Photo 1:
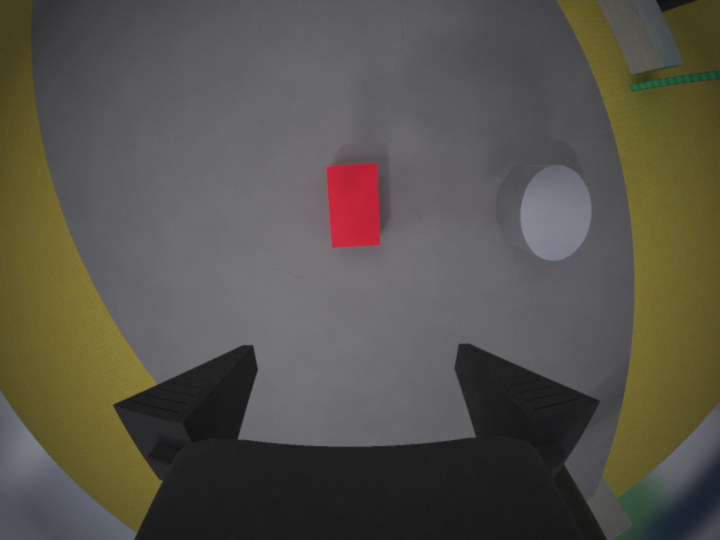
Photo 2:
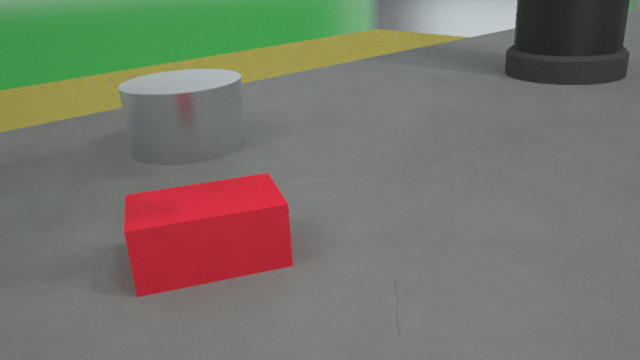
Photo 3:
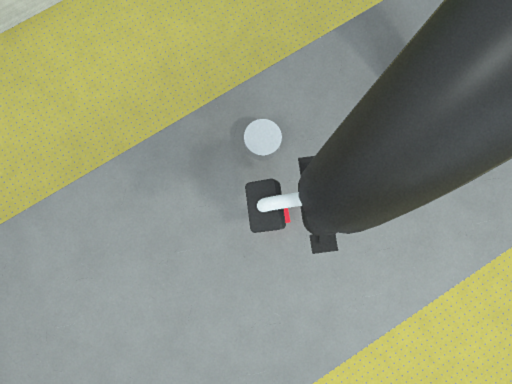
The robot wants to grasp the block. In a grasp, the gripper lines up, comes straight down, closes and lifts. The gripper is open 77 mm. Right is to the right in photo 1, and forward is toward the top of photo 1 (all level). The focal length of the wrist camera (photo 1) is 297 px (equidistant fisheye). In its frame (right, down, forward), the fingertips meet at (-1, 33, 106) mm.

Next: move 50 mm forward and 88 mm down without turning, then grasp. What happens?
The fingers miss it, and close on air.

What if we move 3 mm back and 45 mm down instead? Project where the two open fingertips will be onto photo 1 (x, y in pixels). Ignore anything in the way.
(281, 313) and (429, 312)

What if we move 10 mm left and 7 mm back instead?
(235, 371) and (428, 373)
